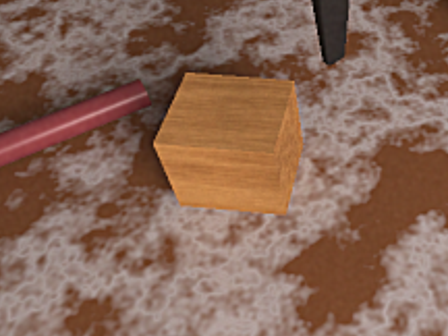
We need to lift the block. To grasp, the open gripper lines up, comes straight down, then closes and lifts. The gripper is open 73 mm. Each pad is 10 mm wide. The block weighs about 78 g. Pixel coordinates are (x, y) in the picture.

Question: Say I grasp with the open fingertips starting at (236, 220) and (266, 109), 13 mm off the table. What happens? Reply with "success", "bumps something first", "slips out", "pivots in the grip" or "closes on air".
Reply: success
